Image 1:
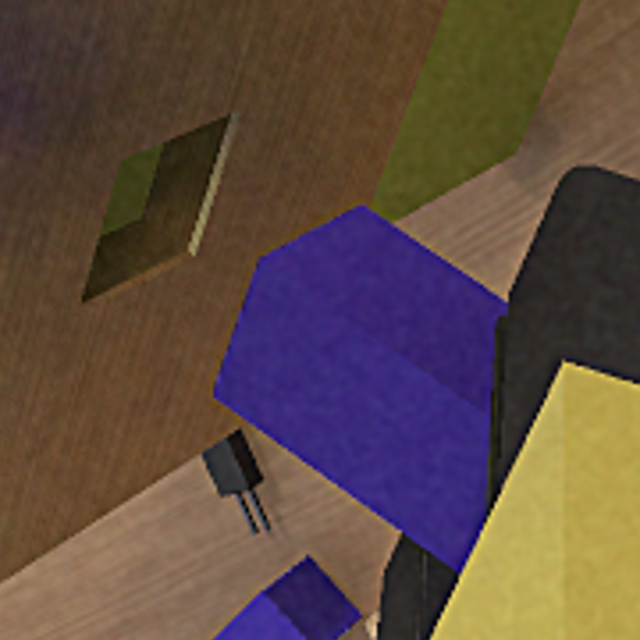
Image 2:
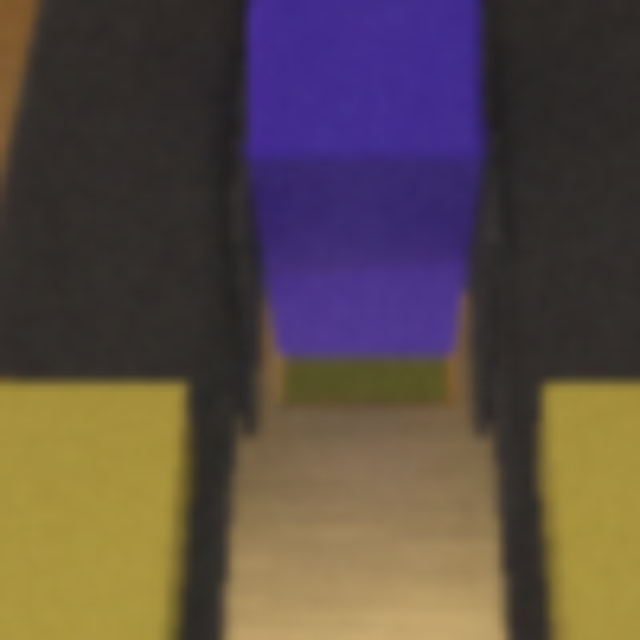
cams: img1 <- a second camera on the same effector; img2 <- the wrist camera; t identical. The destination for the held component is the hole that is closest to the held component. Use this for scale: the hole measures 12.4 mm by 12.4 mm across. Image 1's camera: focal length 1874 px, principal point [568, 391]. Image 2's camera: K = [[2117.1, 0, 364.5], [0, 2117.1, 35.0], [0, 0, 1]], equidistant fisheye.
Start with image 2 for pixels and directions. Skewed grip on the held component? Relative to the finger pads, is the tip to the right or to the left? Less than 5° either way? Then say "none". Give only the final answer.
none

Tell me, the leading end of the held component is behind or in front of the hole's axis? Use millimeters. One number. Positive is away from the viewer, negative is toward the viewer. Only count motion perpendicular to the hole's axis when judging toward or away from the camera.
0.1

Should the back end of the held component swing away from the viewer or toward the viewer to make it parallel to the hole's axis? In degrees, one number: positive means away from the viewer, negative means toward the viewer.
0
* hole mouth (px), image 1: [160, 211]
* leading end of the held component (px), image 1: [284, 296]
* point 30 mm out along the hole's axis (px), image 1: [502, 447]
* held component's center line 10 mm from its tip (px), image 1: [398, 375]
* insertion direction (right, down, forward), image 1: [-0.81, -0.55, 0.21]
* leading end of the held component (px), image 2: [365, 273]
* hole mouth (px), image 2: [365, 319]
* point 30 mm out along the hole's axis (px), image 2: [363, 183]
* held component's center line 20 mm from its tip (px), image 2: [365, 177]
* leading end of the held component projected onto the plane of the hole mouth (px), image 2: [365, 318]
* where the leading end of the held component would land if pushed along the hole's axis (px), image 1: [160, 211]
